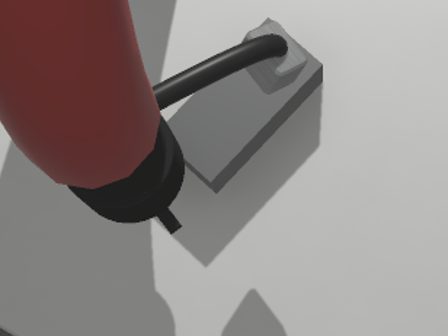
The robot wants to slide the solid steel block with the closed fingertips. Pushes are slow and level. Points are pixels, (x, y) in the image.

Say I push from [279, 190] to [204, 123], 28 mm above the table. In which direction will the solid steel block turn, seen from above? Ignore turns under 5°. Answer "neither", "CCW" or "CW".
CW
